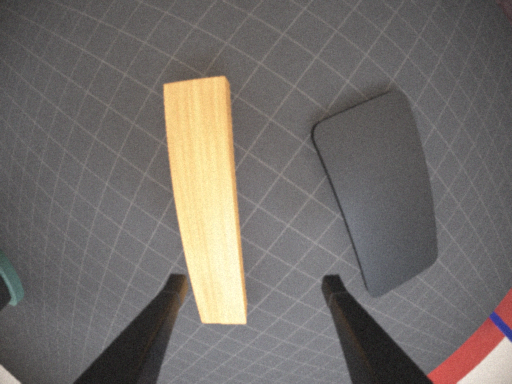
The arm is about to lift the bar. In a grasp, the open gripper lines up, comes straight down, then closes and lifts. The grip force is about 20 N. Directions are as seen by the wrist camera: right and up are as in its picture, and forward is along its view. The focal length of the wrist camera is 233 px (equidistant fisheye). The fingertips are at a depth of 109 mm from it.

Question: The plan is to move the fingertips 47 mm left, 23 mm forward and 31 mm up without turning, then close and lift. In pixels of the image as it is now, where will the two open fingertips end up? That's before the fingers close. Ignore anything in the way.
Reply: (127, 215) and (232, 218)

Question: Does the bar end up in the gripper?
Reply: No.
